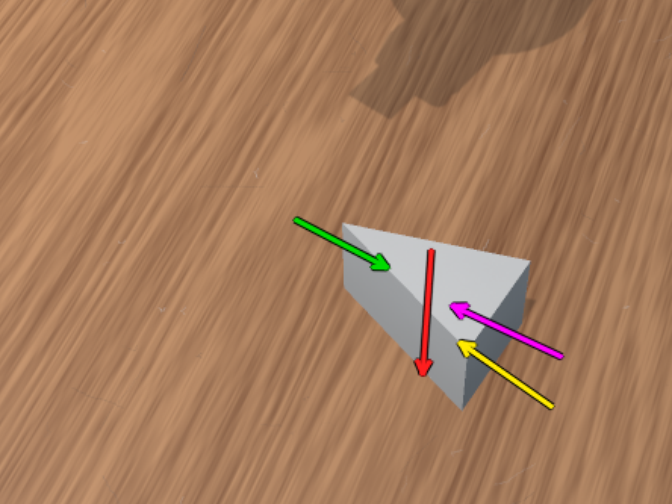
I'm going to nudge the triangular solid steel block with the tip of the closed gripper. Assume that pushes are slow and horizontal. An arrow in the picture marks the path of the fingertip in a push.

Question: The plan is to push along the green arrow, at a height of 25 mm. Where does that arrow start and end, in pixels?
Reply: From (296, 220) to (386, 267)

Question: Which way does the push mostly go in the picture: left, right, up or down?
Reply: right

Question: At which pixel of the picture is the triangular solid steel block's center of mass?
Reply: (443, 309)

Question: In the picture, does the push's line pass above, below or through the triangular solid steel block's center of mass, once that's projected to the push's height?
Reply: Through it

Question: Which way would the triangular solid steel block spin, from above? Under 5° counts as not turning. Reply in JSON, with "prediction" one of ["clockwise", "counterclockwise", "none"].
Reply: {"prediction": "none"}
